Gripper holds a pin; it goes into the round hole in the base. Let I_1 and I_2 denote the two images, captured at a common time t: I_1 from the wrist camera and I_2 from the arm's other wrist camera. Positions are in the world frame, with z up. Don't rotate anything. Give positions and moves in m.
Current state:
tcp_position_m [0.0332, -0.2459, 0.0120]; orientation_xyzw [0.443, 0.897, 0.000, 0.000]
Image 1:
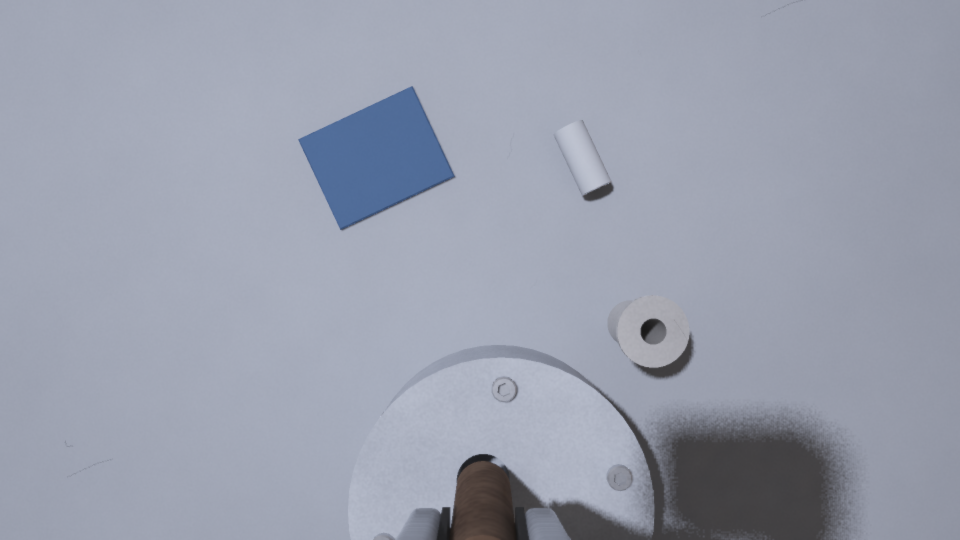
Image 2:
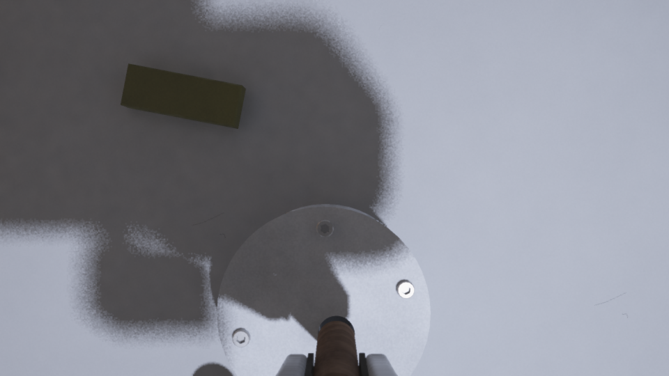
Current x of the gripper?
0.0332 m

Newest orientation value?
[0.443, 0.897, 0.000, 0.000]

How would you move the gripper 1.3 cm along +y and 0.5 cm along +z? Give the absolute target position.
[0.0332, -0.2329, 0.0170]
